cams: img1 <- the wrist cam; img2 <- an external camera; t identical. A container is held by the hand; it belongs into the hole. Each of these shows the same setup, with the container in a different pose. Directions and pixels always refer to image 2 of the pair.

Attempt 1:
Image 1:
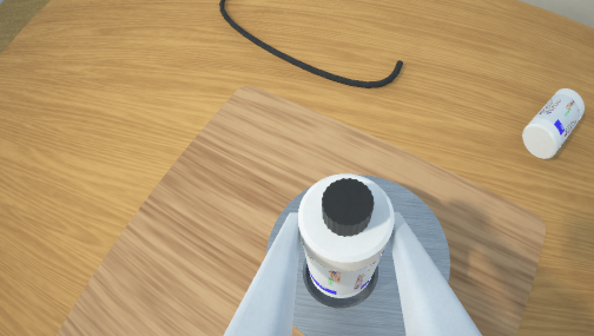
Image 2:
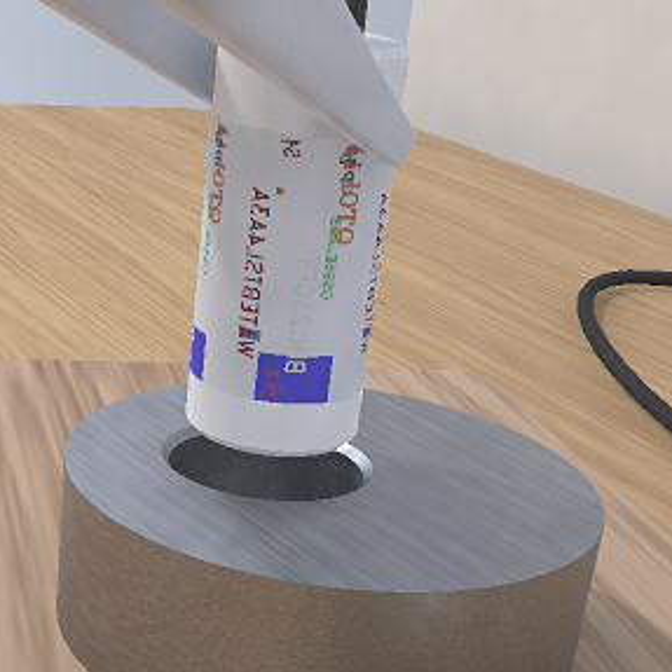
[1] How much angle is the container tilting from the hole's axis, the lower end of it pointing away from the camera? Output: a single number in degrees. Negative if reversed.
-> 0
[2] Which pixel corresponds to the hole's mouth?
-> (267, 458)
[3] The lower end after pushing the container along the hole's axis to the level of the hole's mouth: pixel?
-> (267, 458)
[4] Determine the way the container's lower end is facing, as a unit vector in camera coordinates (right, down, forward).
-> [-0.10, 0.90, 0.43]

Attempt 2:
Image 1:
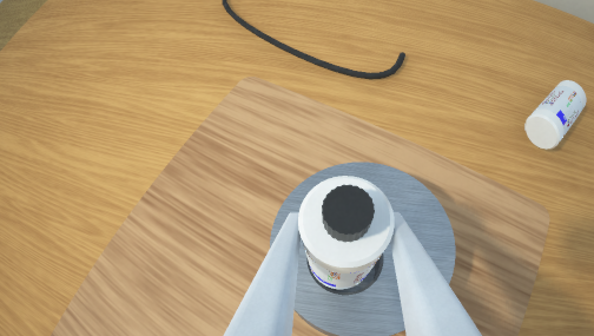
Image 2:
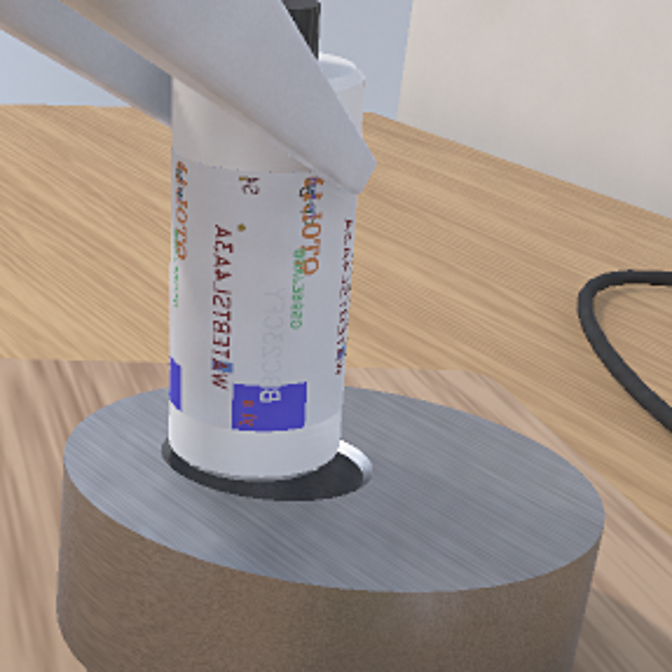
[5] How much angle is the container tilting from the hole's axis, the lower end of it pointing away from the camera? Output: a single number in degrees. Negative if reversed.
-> 4
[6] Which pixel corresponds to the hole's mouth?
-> (267, 458)
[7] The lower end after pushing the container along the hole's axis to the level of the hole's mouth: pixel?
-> (253, 454)
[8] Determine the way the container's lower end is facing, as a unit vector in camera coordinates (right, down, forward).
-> [-0.04, 0.87, 0.49]

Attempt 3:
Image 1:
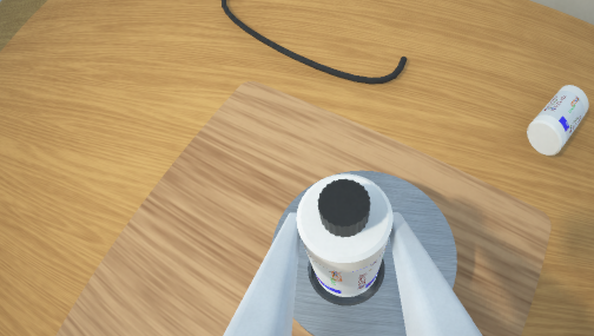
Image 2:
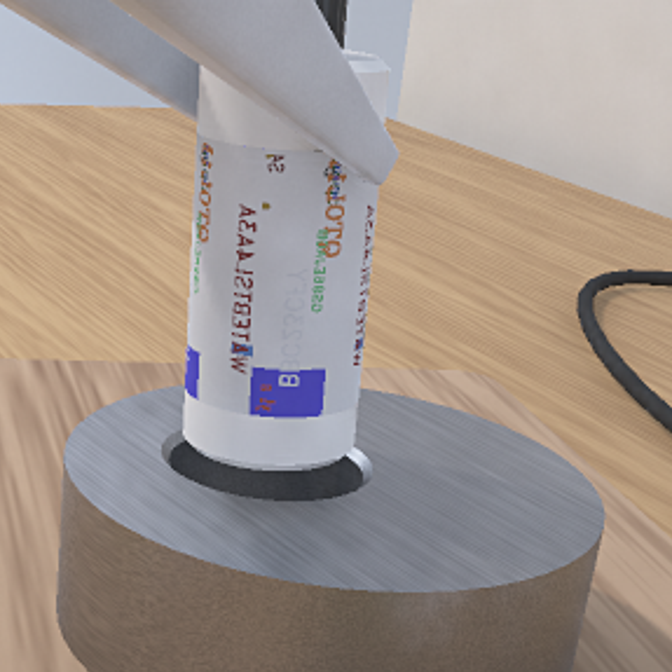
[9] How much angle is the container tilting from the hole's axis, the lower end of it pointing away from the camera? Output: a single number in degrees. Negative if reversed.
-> -2
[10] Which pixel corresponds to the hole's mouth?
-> (267, 458)
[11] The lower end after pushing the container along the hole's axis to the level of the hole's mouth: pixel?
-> (266, 458)
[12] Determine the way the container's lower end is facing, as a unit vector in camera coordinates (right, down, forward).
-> [-0.06, 0.92, 0.40]

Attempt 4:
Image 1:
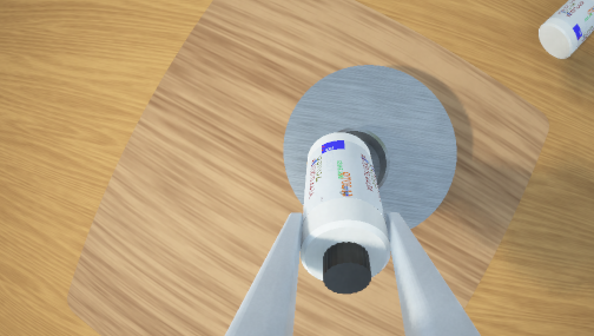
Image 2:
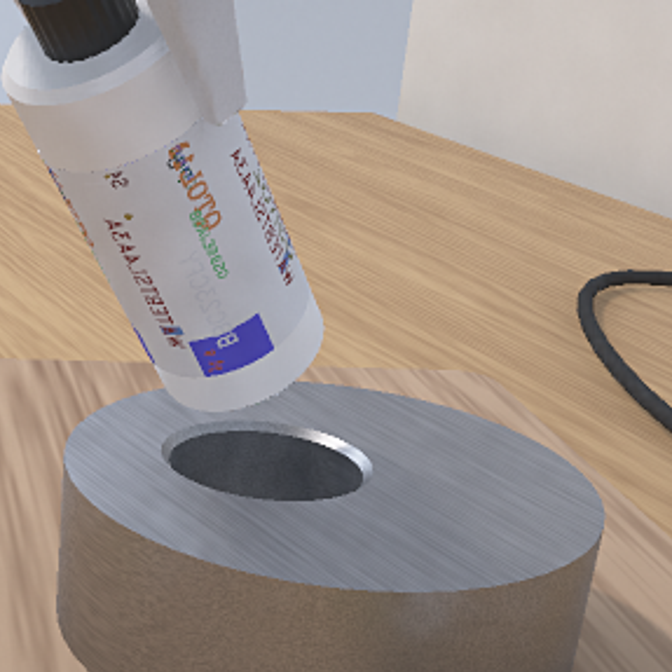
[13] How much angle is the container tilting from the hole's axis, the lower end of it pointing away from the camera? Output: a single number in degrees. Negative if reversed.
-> 26
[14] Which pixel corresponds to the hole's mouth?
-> (267, 458)
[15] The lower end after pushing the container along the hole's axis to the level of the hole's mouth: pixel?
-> (235, 442)
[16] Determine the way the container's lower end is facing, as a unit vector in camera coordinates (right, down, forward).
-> [0.33, 0.61, 0.72]

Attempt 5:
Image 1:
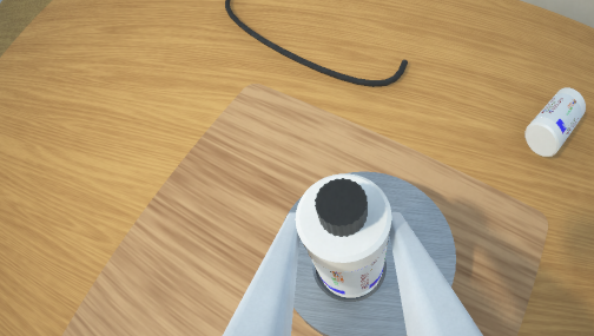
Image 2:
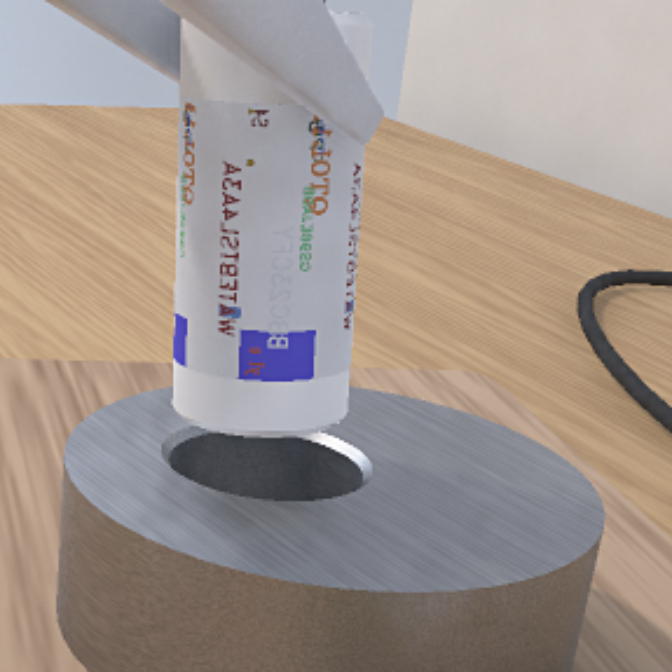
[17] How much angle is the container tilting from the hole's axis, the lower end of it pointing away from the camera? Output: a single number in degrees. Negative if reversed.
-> -4
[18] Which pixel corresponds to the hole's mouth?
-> (267, 458)
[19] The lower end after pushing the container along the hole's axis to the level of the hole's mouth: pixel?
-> (254, 462)
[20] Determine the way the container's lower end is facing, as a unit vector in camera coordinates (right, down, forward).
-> [-0.04, 0.93, 0.36]

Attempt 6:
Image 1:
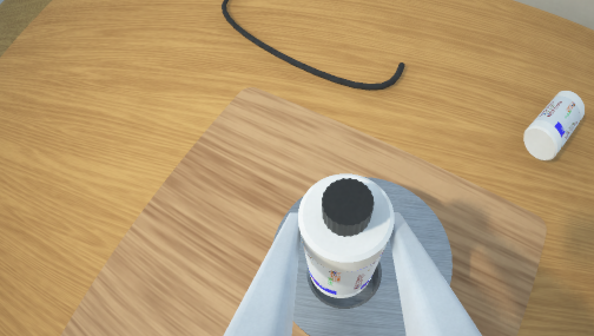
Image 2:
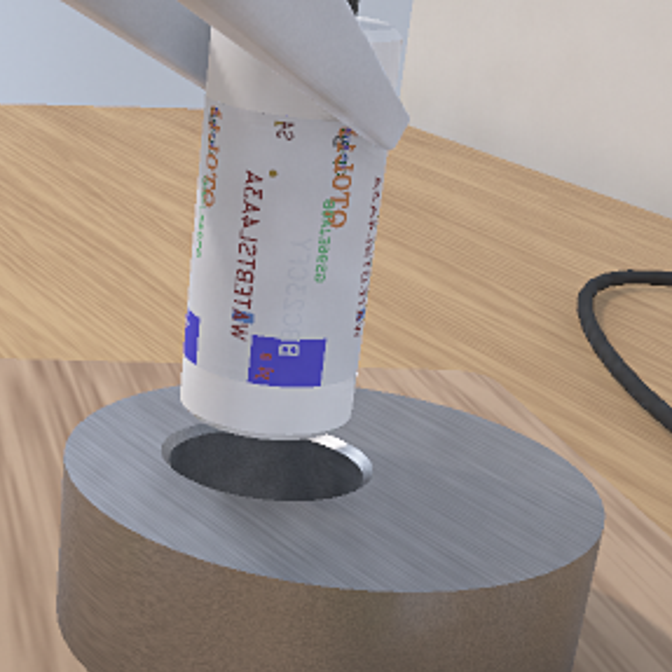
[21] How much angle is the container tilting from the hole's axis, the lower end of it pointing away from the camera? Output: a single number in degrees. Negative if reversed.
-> 0
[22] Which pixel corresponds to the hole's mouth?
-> (267, 458)
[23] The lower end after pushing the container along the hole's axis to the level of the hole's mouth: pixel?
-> (260, 454)
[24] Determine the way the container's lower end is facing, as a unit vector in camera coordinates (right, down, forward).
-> [-0.10, 0.90, 0.43]
